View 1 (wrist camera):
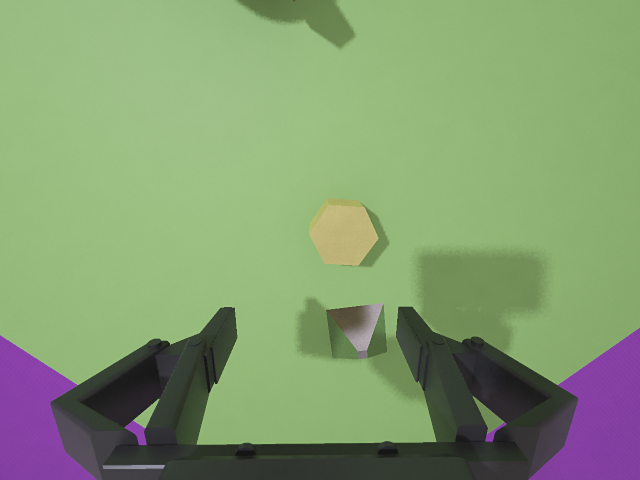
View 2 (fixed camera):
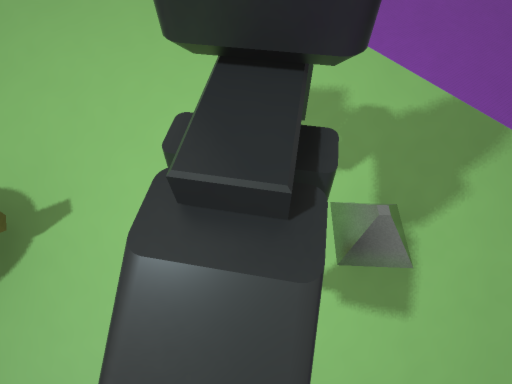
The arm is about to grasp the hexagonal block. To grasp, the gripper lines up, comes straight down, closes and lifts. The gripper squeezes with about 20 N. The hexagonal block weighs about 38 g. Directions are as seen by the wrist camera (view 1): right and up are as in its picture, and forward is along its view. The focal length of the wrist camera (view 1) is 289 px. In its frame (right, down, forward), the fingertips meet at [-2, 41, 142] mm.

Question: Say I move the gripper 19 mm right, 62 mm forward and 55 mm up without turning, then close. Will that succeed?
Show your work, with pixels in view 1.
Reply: Open fingertips: [288, 220] and [399, 220]
Their height above the table: 11 mm
Way in: clear.
The fingers overlap it by 21 mm from their tips.
Width at the pads: 45 mm
Once gripped, the pads press on it head-on.
Weight: about 38 g
Center of mass: [341, 230], 6 mm horizontally from the middle of where it's gripped
The pads can hold that.
Answer: Yes

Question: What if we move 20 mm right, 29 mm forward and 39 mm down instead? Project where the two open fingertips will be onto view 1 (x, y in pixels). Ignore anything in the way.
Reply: [284, 374] and [417, 373]

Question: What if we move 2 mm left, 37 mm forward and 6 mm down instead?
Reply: [250, 315] and [378, 314]

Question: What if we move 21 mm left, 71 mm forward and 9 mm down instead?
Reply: [236, 306] and [343, 306]

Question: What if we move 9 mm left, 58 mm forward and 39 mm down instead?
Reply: [248, 354] and [362, 354]

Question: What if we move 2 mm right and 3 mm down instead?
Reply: [240, 328] and [401, 327]

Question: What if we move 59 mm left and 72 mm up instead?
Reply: [116, 175] and [278, 175]

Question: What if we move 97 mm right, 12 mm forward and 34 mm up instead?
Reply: [425, 251] and [572, 251]

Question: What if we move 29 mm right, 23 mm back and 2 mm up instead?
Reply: [291, 332] and [481, 331]
